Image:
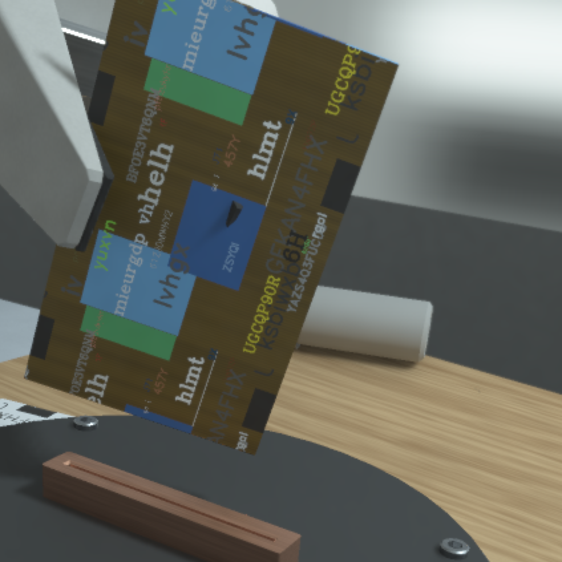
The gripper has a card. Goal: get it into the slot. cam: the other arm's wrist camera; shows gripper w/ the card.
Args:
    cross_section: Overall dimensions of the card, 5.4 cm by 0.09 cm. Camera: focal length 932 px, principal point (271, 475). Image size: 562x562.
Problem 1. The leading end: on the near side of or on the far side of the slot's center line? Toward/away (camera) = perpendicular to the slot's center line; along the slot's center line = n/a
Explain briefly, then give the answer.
Leading end at (141, 417), slot at (165, 498)
Gap along the axis ≈ 11.8 mm
Pushed straight in, it lands at (139, 464)
Its miss has a component of 33.0 px to the far side
Scale that way ≈ 2.04 px/mm
Offset = 33.0 / 2.04 = 16.2 mm
=> Far side
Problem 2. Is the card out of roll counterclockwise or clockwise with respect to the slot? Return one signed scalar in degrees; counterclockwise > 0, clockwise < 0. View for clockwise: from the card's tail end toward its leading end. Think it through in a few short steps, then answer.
Across its leading end, its midline runs from (30, 380) to (249, 453)
Matched to the slot, that would run from (56, 367) to (232, 470)
So it's rolled about 27° counterclockwise
=> 27
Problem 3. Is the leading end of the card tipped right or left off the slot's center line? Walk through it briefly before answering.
Leading end at (141, 417)
50 mm back along its center line: (207, 200)
If it were straight, that would be at (146, 187)
The difference has a component of 61.3 px right
At about 5.0 px/mm, that's 61.3 / 5.0 = 12.3 mm
Its tail end leans asin(12.3 / 50) = 14° that way, so its leading end points left
=> Left
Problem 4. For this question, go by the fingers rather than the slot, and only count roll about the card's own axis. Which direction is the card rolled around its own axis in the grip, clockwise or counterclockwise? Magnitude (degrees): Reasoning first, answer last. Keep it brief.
Across its leading end, its midline runs from (30, 380) to (249, 453)
Square in the fingers, that would run from (30, 407) to (237, 425)
So it's rolled about 32° clockwise
=> Clockwise, 32°
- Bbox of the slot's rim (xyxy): [69, 462, 271, 537]
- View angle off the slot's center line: 62°
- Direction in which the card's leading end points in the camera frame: [-0.33, 0.85, 0.41]
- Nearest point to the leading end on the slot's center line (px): (167, 448)
